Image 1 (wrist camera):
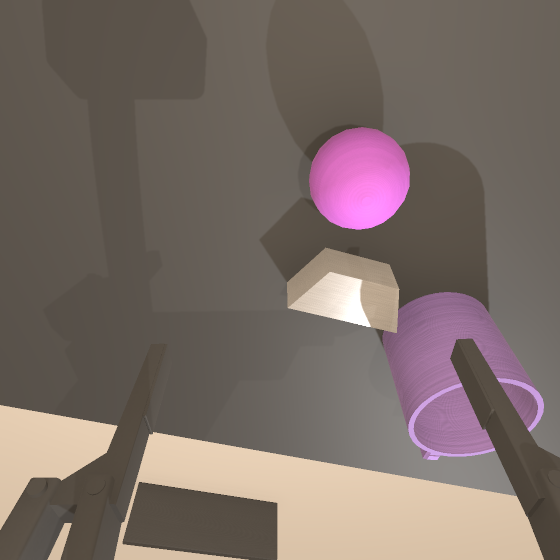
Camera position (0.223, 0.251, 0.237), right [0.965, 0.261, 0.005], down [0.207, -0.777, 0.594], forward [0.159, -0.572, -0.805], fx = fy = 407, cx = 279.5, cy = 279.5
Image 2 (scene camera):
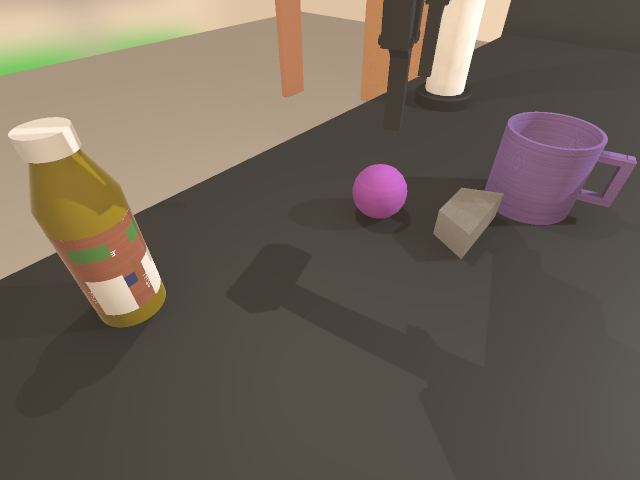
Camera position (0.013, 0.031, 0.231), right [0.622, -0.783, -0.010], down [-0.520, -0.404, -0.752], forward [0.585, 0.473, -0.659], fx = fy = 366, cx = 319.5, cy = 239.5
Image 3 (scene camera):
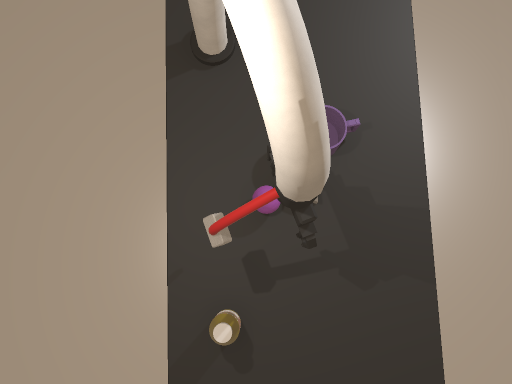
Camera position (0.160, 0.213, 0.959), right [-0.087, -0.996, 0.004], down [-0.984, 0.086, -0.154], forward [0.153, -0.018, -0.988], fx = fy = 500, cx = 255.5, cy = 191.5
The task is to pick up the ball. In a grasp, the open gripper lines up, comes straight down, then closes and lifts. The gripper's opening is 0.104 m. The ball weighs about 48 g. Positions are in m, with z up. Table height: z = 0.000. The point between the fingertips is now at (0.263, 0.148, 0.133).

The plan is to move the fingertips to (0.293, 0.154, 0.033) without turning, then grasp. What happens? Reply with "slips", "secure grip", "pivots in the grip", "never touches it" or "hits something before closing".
slips

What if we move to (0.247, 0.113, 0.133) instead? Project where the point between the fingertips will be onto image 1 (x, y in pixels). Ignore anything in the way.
(248, 401)

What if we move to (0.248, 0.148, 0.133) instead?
(271, 343)
